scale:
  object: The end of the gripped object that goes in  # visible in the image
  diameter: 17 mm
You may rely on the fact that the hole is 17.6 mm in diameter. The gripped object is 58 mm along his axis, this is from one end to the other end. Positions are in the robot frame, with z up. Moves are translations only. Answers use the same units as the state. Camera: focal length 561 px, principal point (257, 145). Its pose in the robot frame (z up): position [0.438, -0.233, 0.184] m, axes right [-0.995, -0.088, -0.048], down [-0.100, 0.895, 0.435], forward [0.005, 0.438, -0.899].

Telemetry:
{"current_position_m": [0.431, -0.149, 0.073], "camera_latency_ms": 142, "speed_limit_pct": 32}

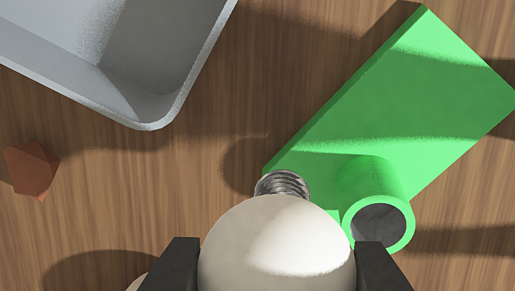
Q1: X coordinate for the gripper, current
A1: 0.431
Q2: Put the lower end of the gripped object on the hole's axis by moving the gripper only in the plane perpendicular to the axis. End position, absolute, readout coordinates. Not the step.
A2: [0.400, -0.138, 0.073]
